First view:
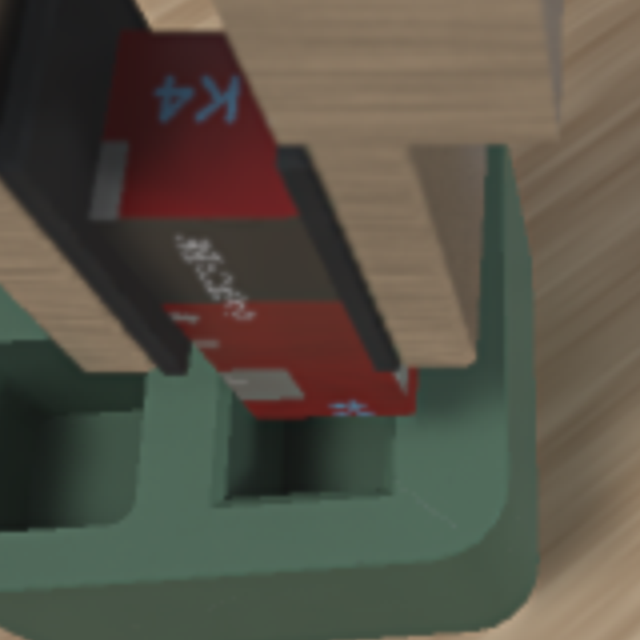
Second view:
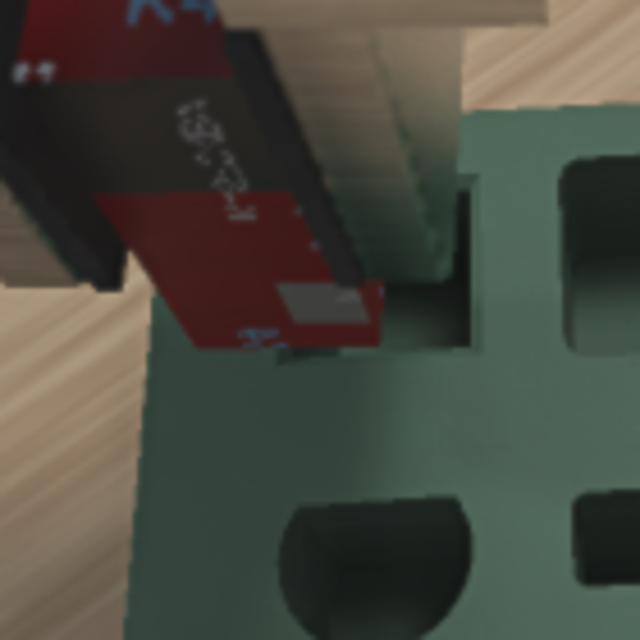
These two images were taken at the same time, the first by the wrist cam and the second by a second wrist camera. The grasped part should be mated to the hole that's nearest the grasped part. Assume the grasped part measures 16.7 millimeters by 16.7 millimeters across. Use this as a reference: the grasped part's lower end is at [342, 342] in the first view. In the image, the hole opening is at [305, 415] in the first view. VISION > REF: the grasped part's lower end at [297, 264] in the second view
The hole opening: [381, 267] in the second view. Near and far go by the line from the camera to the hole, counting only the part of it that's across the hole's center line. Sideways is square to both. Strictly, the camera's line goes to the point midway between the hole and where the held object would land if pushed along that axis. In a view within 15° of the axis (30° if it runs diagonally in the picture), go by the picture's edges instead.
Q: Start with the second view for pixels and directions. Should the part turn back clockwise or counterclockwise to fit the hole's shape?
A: counterclockwise
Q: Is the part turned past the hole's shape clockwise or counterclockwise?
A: clockwise
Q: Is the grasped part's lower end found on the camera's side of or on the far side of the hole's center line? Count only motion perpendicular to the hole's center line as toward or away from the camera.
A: Camera's side
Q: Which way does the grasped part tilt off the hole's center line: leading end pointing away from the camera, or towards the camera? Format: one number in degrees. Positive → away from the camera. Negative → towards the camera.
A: 0
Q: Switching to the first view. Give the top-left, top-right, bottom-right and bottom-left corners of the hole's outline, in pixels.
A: [231, 347], [385, 338], [382, 485], [221, 496]
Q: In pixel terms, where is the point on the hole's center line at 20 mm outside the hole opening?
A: [264, 355]
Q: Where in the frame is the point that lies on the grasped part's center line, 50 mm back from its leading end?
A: [218, 128]
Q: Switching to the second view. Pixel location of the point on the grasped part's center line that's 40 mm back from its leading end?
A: [196, 54]
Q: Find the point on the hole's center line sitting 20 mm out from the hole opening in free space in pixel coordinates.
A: [349, 183]
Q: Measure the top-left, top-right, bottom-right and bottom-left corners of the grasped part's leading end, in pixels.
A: [217, 186], [392, 183], [380, 346], [196, 349]
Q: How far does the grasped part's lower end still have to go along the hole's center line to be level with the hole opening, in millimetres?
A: 11.6 mm
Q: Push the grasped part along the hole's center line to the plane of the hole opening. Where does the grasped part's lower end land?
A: [319, 309]
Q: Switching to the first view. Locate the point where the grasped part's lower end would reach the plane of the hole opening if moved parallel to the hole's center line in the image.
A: [361, 377]
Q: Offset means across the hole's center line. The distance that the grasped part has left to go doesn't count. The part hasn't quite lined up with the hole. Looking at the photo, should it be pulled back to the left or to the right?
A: It should be pulled back to the left.
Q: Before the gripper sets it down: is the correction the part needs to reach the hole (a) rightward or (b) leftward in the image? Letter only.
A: b
